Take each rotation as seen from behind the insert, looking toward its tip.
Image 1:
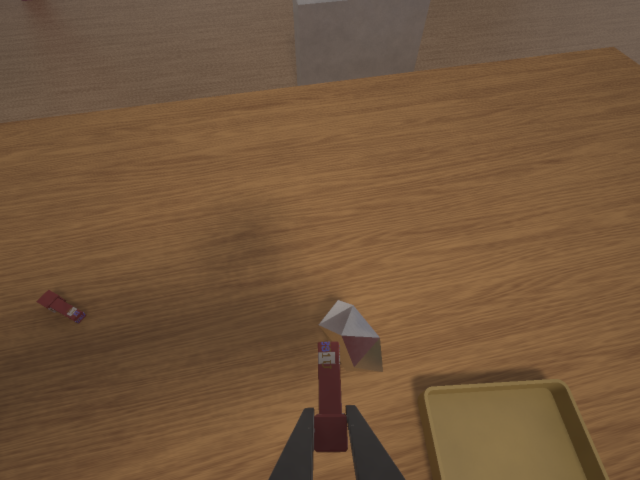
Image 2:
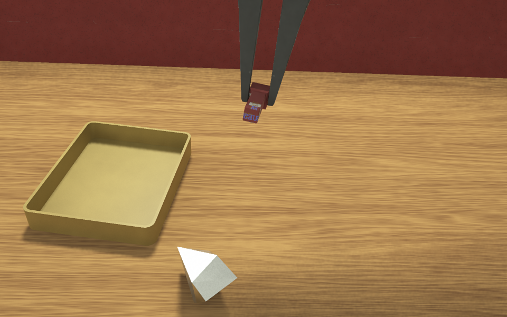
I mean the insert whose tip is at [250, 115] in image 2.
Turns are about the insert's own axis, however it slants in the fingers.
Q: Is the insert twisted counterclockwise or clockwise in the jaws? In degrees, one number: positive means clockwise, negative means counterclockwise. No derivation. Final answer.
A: -3
